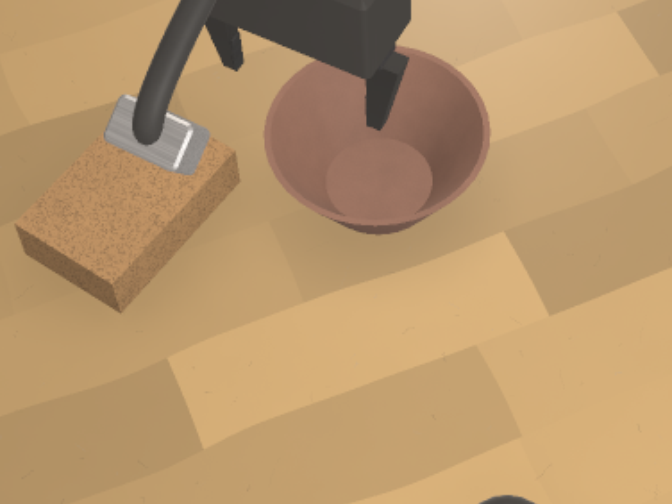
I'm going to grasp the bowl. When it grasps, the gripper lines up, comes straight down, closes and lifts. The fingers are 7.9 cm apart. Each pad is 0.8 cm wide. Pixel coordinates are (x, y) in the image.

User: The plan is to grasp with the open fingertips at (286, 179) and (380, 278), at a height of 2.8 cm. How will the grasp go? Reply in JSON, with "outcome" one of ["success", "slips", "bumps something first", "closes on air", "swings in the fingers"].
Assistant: {"outcome": "bumps something first"}
